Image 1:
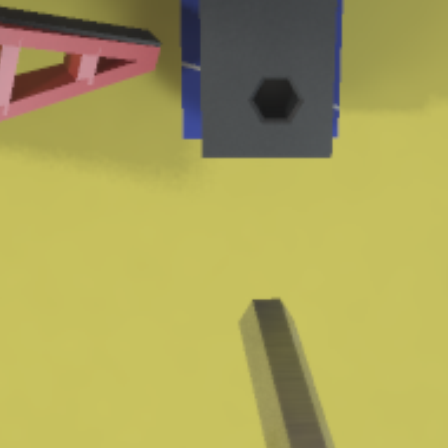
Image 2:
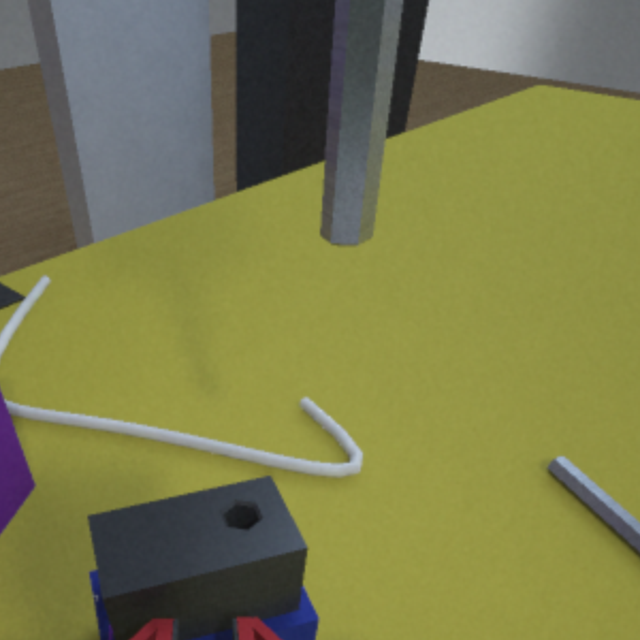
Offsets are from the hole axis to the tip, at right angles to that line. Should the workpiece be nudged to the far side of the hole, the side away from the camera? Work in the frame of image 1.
No
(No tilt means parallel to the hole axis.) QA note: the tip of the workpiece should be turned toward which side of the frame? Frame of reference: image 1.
Right
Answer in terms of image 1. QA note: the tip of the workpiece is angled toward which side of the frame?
Left
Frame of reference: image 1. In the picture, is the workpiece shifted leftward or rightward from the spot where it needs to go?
It's shifted leftward.
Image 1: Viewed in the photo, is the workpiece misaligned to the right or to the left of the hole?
Left
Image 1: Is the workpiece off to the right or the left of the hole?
It's off to the left.
